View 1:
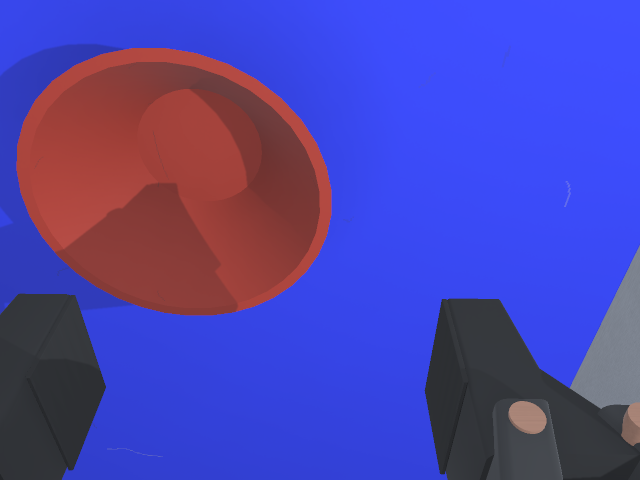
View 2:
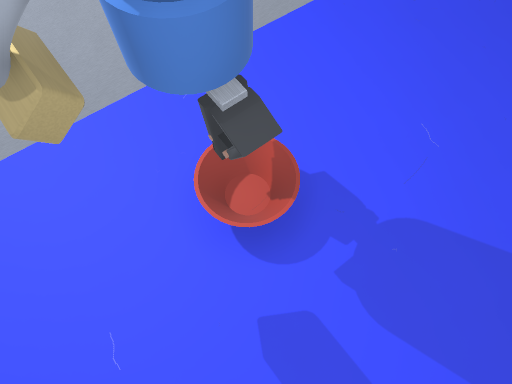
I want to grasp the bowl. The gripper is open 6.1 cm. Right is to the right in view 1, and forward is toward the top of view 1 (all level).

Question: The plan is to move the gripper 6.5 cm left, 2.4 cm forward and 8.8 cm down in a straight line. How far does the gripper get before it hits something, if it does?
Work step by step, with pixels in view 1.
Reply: Path of the gripper's tip: [262, 345] to [55, 56]
Height above the table: 10.8 cm to 2.0 cm
After 8.7 cm, a finger hits the bowl at [201, 57].
Answer: About 8.7 cm
